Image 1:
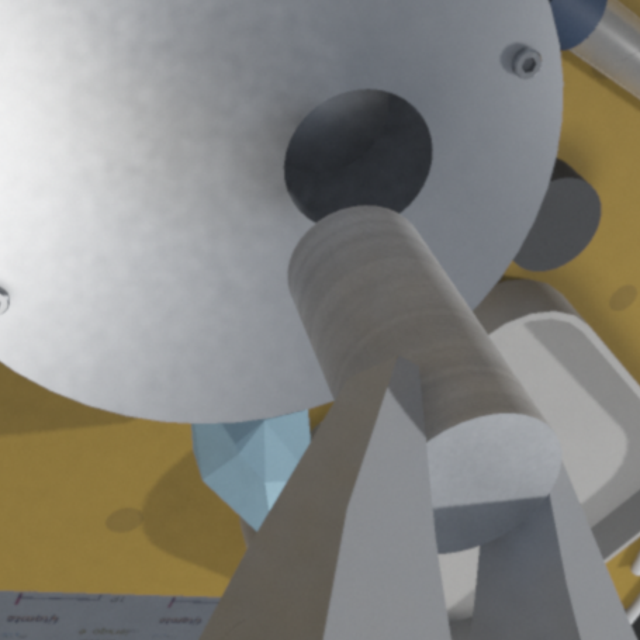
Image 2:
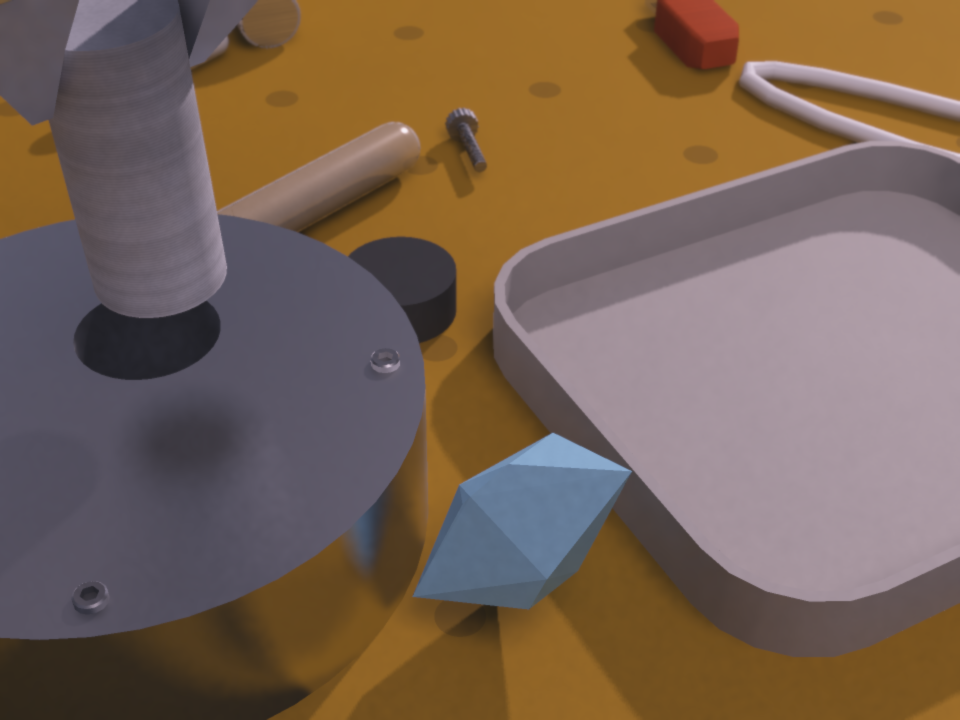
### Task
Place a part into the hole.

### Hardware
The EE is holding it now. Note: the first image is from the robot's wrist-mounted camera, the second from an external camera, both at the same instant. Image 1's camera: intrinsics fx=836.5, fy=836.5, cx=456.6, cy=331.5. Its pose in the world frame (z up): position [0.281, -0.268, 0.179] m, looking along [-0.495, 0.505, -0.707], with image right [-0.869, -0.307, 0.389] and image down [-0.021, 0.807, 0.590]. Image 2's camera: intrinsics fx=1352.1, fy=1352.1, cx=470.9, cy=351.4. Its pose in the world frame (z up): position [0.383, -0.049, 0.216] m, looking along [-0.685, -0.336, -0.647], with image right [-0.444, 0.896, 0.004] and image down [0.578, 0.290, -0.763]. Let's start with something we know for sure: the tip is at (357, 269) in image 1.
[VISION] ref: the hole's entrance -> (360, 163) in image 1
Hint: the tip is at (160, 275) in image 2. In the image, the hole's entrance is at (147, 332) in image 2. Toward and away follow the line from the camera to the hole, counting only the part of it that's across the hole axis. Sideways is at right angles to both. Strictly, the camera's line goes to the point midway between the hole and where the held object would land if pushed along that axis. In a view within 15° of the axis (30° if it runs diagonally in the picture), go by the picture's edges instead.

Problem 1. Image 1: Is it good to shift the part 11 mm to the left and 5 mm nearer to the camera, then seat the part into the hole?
No. That move goes the wrong way. Move the part 11 mm to the right and 5 mm nearer to the camera. Then slide it straight in.

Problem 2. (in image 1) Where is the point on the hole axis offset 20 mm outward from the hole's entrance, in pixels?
(395, 214)

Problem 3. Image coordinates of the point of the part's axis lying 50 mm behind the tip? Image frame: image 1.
(459, 458)

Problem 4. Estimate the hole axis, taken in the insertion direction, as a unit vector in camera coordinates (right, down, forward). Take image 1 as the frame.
[-0.39, -0.59, 0.71]

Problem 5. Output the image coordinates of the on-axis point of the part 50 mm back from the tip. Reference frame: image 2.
(108, 43)

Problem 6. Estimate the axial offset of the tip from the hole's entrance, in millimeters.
22 mm

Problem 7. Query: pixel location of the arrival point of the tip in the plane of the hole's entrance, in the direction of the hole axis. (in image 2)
(176, 360)

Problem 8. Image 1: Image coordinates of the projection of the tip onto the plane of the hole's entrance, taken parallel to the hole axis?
(324, 210)

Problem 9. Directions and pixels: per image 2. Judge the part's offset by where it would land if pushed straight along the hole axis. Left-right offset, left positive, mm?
-5 mm

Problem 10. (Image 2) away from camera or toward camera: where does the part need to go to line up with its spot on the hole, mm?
away from camera, 11 mm

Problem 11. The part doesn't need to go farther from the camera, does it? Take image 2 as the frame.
Yes, it does.
